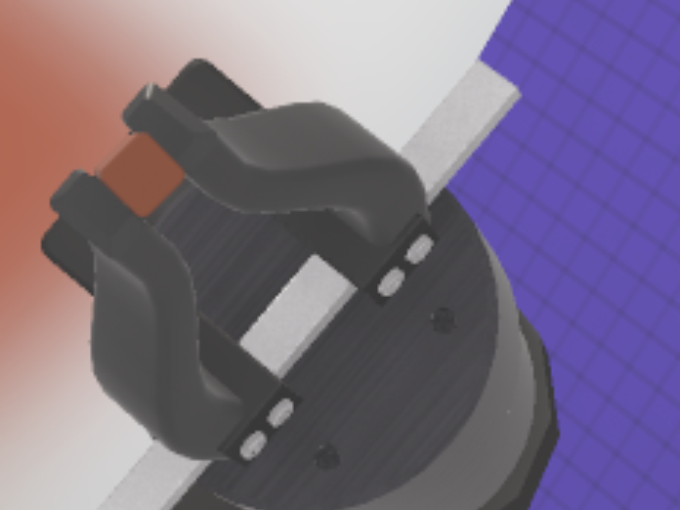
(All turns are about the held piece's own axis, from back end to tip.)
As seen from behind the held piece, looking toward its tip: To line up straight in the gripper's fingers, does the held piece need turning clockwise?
yes
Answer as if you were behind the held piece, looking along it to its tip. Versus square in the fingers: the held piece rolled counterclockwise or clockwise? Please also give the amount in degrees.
counterclockwise, 4.9°
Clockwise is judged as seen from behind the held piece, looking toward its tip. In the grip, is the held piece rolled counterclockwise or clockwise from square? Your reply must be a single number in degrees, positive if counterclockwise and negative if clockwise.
4.9
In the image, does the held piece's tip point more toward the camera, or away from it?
toward
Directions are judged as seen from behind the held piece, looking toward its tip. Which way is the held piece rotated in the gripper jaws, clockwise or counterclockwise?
counterclockwise
